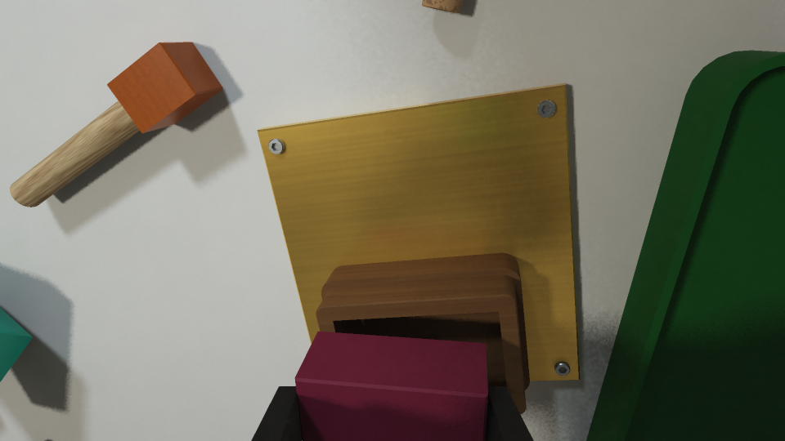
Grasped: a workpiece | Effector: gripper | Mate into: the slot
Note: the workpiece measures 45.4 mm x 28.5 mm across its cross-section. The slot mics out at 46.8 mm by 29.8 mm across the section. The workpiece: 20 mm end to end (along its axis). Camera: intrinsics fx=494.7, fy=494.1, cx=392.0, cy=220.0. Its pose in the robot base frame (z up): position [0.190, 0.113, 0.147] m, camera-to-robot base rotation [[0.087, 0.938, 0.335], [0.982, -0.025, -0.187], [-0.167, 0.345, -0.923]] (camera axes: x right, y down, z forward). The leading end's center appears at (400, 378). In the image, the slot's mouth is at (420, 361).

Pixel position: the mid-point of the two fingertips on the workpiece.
(392, 417)
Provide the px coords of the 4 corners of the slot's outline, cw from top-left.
(332, 320), (498, 311), (508, 402), (352, 405)
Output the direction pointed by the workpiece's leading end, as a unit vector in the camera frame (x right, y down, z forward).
[0.15, -0.37, 0.92]
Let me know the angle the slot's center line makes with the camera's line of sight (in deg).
36.8
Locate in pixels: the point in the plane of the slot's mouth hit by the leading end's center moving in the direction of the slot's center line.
(403, 367)
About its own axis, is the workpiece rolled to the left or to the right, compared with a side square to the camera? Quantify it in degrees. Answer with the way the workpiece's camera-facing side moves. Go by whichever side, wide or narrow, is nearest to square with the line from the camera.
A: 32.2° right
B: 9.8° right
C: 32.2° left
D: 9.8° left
D
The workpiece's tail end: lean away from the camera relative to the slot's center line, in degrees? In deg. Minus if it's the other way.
1.2
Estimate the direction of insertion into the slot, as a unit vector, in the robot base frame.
[0.00, 0.00, -1.00]
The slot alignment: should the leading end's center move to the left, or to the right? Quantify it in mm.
4 mm right
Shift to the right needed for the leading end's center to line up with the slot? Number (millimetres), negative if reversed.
4
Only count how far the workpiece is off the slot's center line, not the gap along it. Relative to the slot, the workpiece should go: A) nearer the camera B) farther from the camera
A
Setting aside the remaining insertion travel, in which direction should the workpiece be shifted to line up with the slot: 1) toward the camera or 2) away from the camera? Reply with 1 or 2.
1
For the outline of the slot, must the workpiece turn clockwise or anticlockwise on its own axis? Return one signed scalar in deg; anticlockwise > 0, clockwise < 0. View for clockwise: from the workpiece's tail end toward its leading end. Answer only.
8.5
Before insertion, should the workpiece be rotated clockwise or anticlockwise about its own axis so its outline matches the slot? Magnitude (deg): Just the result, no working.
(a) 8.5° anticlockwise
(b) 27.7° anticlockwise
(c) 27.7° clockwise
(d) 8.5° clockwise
a
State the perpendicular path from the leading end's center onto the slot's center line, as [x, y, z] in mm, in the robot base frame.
[-2.0, 5.1, 0.0]
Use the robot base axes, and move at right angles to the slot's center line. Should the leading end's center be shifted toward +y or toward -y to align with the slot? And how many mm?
5 mm +y
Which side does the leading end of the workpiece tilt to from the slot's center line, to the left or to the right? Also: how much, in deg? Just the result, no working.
1.4° left
